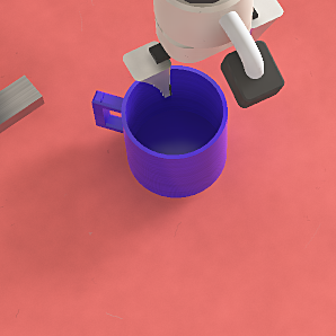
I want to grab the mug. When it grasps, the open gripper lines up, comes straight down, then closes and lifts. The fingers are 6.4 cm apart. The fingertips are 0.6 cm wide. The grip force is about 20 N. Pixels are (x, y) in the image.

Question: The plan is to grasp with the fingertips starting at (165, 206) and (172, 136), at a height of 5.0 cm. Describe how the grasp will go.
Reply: It's held firmly, and lifts cleanly.
